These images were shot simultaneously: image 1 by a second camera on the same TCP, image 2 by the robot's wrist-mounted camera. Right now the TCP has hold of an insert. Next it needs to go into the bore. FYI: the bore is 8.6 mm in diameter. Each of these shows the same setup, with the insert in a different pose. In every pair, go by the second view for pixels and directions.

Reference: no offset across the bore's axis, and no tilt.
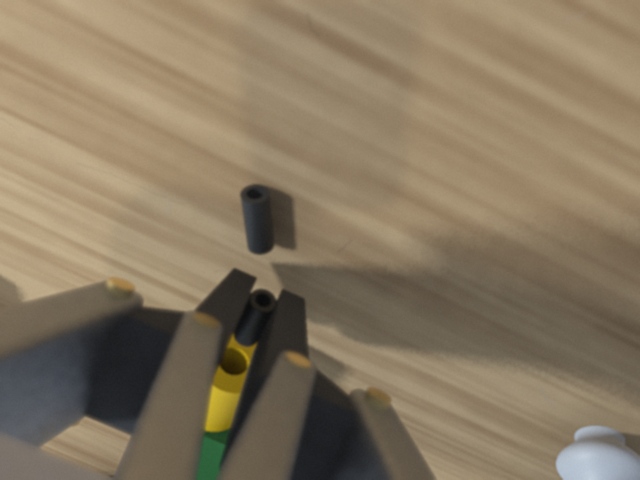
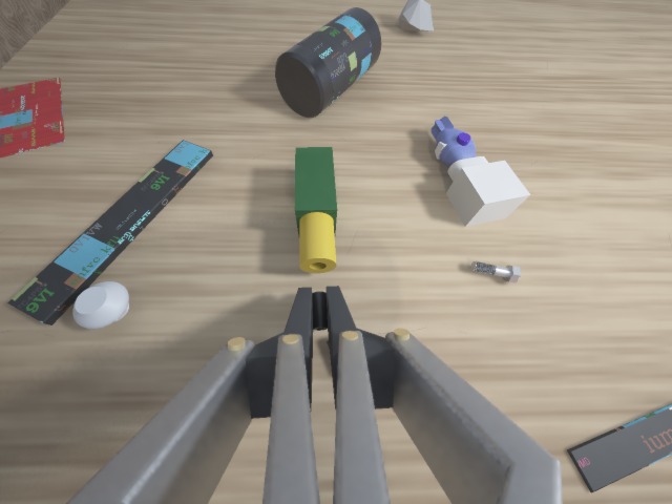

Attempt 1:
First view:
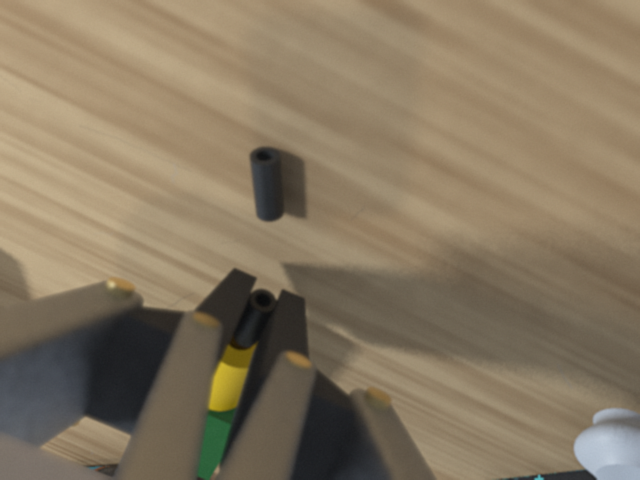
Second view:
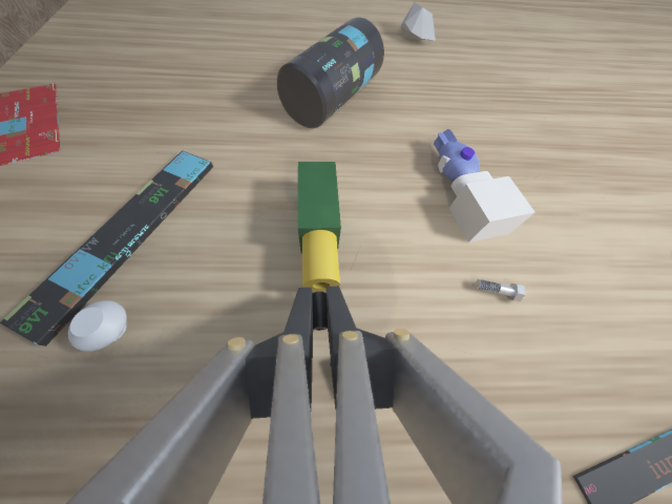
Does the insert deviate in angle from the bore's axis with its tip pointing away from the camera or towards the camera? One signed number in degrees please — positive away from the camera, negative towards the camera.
0

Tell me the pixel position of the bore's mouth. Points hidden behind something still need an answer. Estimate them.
(321, 285)
